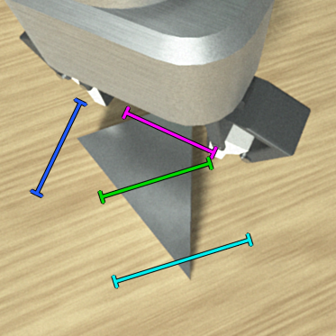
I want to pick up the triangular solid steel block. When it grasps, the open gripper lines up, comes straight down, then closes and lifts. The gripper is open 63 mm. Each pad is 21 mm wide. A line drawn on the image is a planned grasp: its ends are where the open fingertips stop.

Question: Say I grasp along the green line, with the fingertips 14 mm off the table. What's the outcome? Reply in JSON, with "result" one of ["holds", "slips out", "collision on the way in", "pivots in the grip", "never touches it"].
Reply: {"result": "holds"}
